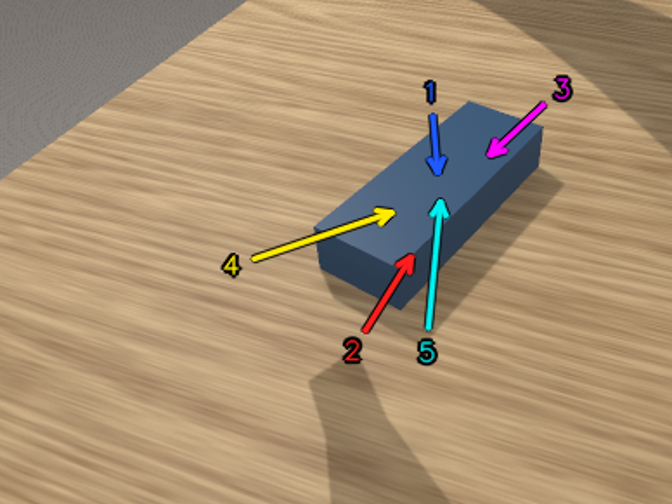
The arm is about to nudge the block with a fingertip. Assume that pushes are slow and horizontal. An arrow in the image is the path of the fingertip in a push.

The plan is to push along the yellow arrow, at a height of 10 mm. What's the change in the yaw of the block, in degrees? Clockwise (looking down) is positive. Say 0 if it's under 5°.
-12
